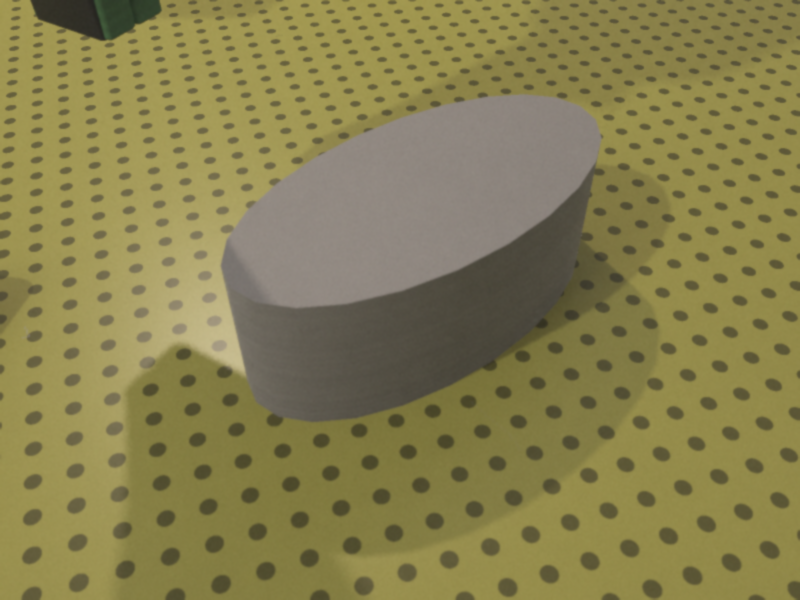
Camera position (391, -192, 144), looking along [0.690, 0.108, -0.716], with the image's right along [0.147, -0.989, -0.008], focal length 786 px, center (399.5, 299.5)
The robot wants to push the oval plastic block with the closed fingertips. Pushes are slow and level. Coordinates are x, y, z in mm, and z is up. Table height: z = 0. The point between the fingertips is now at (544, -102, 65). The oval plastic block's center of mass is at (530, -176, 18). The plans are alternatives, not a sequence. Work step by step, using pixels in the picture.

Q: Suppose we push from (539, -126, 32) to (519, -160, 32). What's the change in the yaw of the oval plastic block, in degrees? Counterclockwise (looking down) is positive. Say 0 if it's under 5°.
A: Center of mass: (425, 247)
Path: (223, 161) to (345, 226)
Looking along the push, its line passes 18 mm right of the center of mass.
Pushing on the right turns it counterclockwise.
Answer: 24

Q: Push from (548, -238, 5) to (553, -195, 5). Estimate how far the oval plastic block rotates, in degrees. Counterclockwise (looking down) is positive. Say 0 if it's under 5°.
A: Center of mass: (425, 247)
Path: (670, 264) to (505, 236)
Looking along the push, its line passes 24 mm right of the center of mass.
Pushing on the right turns it counterclockwise.
Answer: 20

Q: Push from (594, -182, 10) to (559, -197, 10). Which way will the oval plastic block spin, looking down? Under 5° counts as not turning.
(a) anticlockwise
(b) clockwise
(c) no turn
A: Center of mass: (425, 247)
Path: (471, 128) to (517, 205)
Looking along the push, its line passes 31 mm left of the center of mass.
Pushing on the left turns it clockwise.
Answer: b

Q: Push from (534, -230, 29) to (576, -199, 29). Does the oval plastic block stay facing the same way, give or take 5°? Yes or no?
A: Center of mass: (425, 247)
Path: (667, 224) to (535, 111)
Looking along the push, its line passes 46 mm right of the center of mass.
Pushing on the right turns it counterclockwise.
Answer: No

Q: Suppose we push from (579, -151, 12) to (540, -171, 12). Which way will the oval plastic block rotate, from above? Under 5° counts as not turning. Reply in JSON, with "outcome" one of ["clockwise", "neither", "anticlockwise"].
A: Center of mass: (425, 247)
Path: (361, 144) to (409, 238)
Looking along the push, its line passes 1 mm right of the center of mass.
That leaves almost no lever to turn it.
Answer: {"outcome": "neither"}

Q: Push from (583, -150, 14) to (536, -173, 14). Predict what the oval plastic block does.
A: Center of mass: (425, 247)
Path: (358, 129) to (416, 243)
The line of the push goes through the center of mass.
That leaves almost no lever to turn it.
Answer: It slides along with almost no turn.
